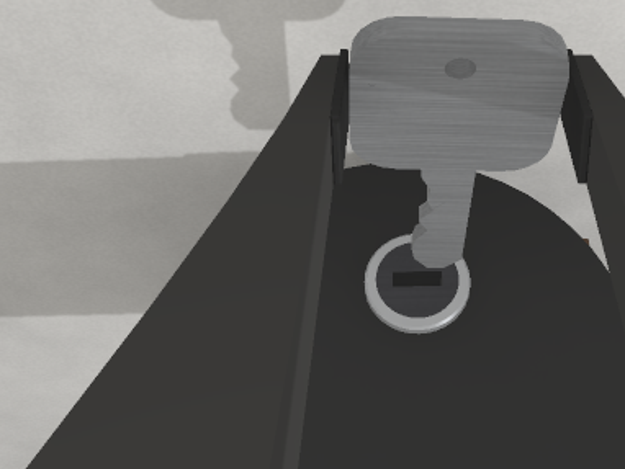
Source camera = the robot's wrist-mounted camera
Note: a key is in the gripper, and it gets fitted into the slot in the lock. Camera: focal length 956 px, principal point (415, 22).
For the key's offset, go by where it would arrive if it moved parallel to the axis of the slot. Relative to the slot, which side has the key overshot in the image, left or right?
Right

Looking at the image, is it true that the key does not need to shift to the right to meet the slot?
Yes

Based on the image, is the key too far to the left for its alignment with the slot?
No

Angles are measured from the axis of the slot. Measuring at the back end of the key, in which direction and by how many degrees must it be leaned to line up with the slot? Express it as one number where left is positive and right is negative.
+2.1°

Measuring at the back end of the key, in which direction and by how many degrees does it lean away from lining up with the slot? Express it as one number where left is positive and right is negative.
-2.1°
